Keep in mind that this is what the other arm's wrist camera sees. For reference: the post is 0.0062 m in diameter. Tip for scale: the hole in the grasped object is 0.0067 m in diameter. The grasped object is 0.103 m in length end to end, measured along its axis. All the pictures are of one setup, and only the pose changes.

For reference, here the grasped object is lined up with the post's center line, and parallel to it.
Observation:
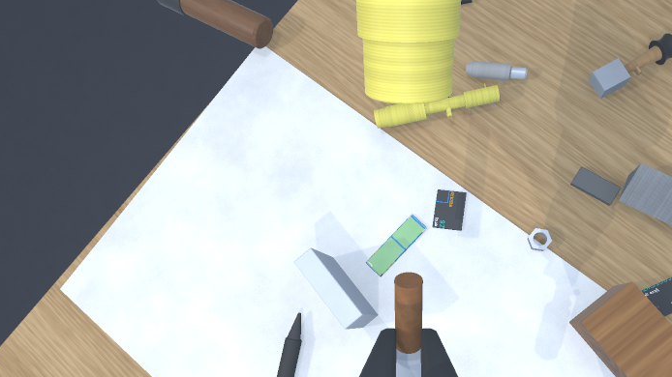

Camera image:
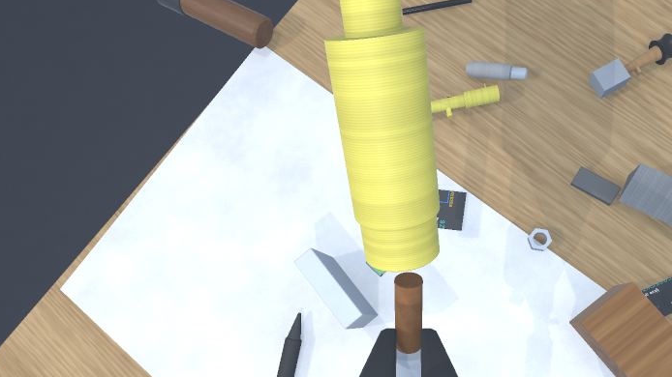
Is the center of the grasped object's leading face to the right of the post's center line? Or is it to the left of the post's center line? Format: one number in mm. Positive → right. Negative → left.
-1.2
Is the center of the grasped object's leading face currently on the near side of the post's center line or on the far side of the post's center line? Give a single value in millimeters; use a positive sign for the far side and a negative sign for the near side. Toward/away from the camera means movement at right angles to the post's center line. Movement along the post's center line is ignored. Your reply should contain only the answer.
-1.8
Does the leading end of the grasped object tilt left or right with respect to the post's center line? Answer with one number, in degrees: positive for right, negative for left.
6
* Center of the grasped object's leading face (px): (402, 253)
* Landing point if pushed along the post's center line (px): (402, 285)
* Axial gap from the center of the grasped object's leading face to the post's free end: 7.9 mm

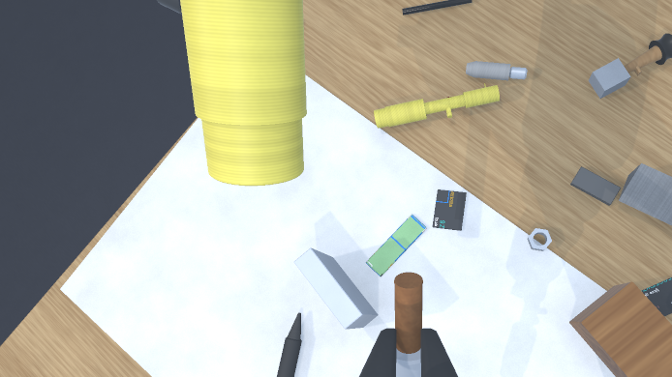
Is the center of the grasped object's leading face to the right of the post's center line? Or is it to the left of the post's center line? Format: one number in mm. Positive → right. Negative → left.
-26.6
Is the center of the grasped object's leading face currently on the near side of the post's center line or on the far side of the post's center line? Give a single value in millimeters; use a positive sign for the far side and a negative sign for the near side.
-7.1
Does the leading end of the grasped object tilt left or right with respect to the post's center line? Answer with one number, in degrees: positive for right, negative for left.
-4
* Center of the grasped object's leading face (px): (257, 171)
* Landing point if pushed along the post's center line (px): (280, 312)
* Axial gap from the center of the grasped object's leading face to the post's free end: 29.9 mm

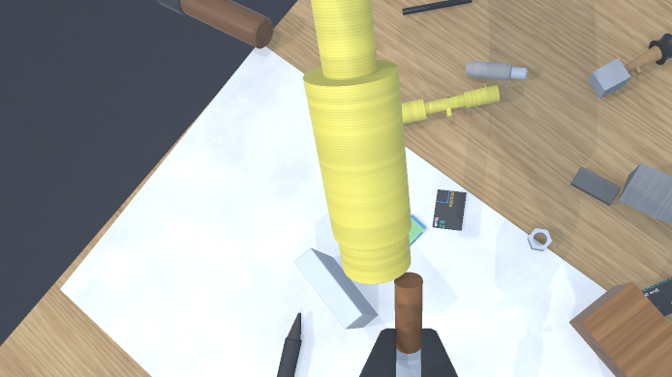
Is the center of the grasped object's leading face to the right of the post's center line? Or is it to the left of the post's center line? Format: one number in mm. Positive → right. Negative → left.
-6.8
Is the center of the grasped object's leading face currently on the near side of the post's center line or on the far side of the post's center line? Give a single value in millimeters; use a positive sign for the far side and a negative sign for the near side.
4.8
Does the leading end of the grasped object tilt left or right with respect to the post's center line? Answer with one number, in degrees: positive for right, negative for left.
4
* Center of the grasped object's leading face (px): (377, 263)
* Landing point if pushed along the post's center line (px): (377, 268)
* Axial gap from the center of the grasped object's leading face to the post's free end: 1.3 mm

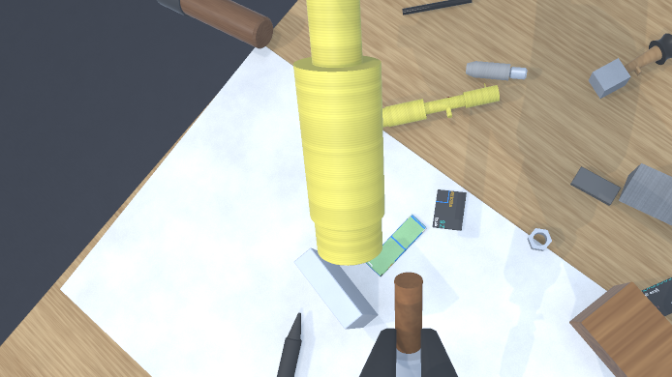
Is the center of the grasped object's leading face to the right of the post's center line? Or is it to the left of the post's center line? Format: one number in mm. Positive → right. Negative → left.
-12.9
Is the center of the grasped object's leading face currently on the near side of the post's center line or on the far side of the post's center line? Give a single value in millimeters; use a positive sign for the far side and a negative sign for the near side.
12.7
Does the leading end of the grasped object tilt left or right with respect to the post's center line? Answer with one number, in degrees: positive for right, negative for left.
0
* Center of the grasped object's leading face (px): (350, 248)
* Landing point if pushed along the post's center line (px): (350, 251)
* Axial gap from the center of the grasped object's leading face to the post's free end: 0.9 mm

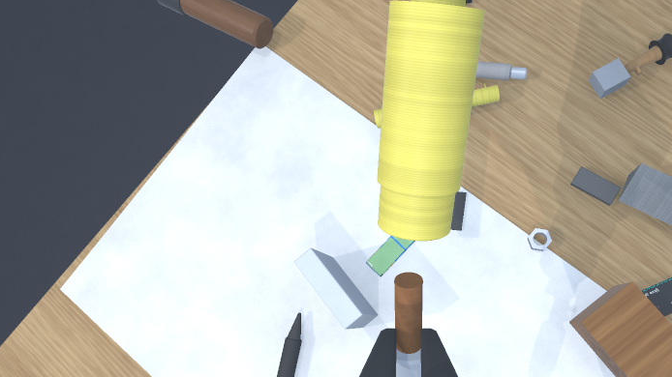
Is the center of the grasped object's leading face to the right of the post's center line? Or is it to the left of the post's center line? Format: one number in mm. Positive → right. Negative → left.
1.1
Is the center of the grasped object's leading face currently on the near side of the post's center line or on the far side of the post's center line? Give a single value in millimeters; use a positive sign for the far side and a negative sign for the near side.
2.7
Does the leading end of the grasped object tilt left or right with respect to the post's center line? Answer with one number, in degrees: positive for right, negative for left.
-5
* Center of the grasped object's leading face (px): (413, 227)
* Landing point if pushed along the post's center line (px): (413, 272)
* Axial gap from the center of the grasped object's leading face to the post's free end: 11.6 mm

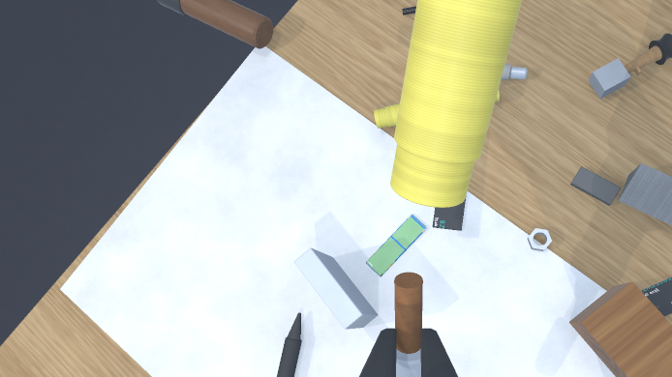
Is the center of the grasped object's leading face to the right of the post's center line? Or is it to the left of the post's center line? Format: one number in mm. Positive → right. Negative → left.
3.8
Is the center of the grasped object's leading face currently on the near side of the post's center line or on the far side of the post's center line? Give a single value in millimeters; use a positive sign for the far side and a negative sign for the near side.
2.3
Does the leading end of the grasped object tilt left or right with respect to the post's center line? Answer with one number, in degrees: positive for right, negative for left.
-10
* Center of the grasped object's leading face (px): (427, 190)
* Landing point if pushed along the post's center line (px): (425, 274)
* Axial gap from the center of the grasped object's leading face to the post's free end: 20.2 mm

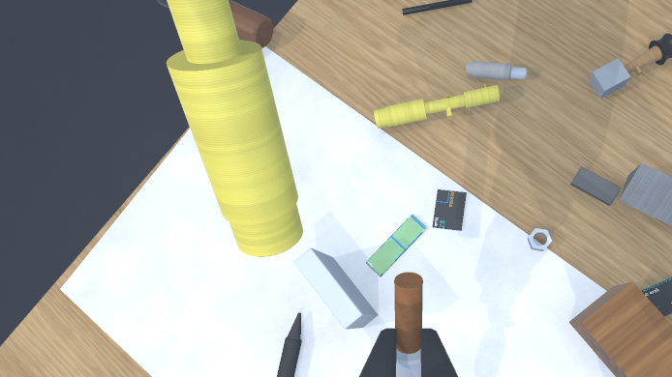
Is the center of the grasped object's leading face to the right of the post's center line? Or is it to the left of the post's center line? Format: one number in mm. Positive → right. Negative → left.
-29.7
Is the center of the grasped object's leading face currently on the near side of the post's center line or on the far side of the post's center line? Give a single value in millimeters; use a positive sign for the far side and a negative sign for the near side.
17.5
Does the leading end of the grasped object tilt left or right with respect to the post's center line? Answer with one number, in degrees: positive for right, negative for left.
5
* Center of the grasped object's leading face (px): (270, 236)
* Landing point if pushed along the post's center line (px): (272, 250)
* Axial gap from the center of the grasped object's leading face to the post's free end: 3.7 mm
